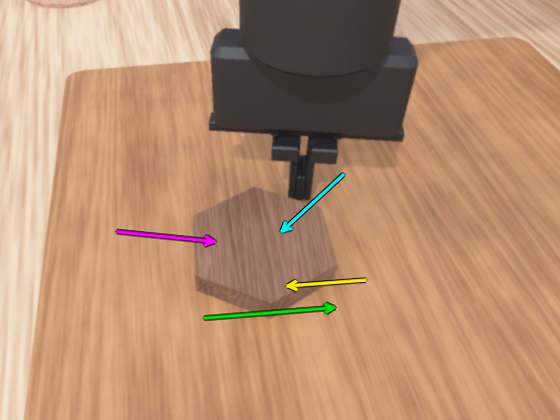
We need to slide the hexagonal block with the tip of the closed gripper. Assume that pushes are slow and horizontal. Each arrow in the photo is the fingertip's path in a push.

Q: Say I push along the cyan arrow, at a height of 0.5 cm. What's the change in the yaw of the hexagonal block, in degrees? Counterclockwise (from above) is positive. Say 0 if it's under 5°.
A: 0
